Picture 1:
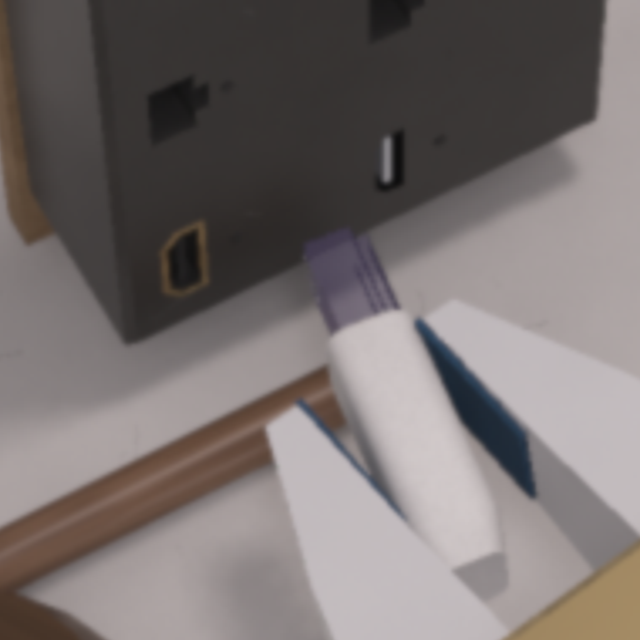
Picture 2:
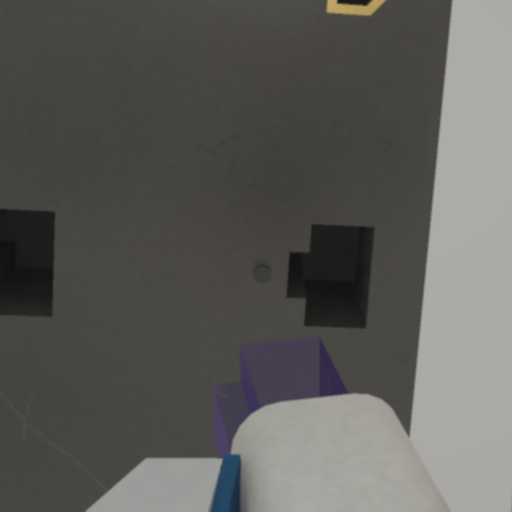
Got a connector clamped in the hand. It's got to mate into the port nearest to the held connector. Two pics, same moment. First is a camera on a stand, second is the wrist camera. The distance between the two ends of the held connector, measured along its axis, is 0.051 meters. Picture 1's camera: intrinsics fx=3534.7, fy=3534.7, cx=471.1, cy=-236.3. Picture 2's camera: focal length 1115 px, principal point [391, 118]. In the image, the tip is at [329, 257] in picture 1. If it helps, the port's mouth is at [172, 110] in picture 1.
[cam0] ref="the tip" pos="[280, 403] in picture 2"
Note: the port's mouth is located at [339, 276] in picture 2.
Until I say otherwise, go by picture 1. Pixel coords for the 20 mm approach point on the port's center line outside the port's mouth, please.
[241, 216]
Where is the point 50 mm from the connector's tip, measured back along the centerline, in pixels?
[470, 575]
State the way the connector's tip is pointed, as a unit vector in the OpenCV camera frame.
[-0.38, -0.71, 0.60]
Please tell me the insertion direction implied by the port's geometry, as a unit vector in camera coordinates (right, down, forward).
[-0.51, -0.65, 0.56]
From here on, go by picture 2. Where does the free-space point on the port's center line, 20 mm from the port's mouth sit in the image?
[353, 351]
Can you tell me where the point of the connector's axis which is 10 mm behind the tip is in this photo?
[302, 464]
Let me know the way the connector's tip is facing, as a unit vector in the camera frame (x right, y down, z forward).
[-0.26, -0.21, 0.94]
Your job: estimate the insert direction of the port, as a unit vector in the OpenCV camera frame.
[-0.11, -0.21, 0.97]
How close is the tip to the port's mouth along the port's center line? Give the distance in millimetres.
31.4 mm
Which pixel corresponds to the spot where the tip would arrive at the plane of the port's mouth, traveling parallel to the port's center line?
[275, 273]
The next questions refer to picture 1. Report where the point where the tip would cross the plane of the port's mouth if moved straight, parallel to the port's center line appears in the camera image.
[217, 90]
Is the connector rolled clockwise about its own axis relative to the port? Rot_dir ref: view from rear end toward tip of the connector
no
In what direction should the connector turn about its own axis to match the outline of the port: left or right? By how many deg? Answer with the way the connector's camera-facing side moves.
right, 4°
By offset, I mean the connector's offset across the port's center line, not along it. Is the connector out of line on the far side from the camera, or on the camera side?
On the far side from the camera, 2.2 mm.
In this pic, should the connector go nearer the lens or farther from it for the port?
Nearer
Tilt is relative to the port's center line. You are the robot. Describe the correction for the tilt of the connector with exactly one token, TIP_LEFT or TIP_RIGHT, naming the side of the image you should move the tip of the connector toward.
TIP_LEFT
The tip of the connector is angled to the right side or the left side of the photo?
It is angled to the right side.
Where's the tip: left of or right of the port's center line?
right
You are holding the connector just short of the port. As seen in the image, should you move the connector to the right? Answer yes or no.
No
